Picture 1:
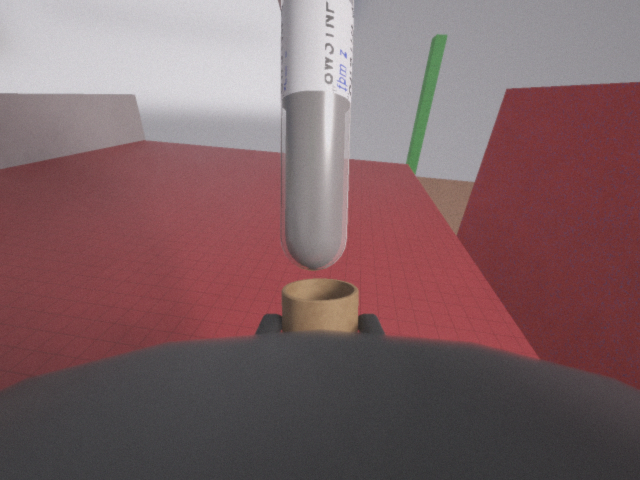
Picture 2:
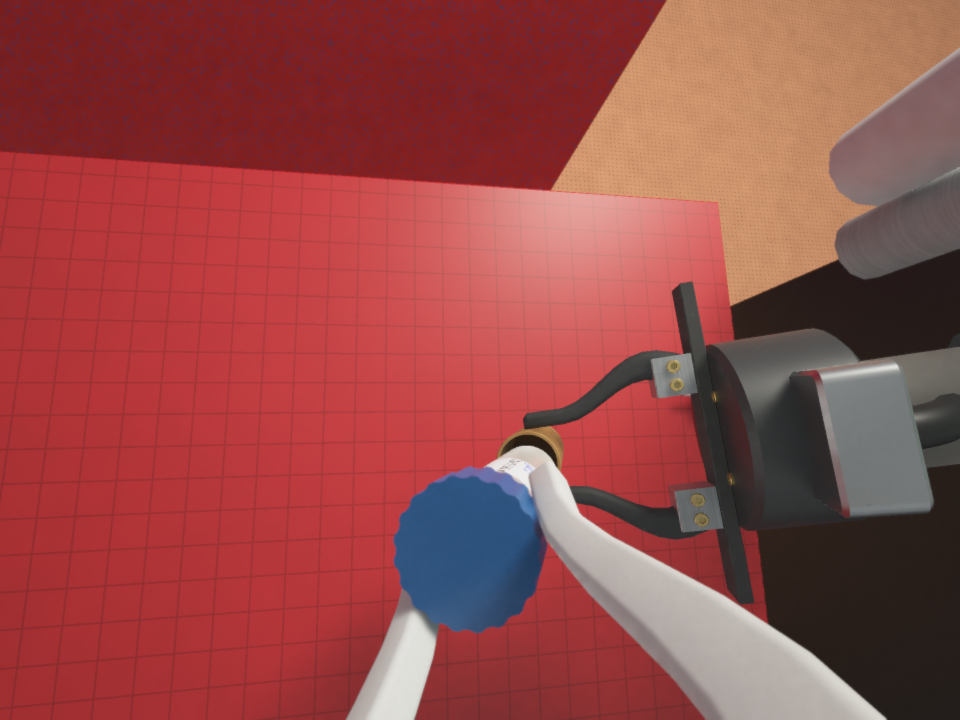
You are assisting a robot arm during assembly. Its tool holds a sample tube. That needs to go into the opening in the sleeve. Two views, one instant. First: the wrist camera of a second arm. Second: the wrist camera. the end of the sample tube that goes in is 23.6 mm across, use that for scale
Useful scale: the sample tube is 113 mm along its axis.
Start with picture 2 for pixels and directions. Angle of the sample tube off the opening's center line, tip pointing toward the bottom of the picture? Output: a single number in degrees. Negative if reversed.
1
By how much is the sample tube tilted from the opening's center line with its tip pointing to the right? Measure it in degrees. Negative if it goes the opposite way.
1
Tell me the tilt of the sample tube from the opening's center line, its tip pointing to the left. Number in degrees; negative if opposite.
-1
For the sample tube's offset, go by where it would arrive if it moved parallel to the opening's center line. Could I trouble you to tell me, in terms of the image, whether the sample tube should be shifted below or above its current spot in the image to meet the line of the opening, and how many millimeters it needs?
Above, 2.3 mm
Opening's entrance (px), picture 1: [320, 288]
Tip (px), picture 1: [312, 269]
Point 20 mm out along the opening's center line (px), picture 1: [320, 234]
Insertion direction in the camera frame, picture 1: [0.00, 0.99, 0.12]
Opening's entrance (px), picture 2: [528, 463]
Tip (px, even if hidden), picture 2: [530, 472]
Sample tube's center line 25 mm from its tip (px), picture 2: [522, 481]
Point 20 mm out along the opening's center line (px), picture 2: [523, 471]
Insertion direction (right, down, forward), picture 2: [0.18, 0.07, 0.98]
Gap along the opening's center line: 7.4 mm
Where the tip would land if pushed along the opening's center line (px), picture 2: [531, 469]
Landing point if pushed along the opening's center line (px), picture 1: [313, 289]
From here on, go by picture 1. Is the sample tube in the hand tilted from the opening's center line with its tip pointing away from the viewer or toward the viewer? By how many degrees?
1° toward
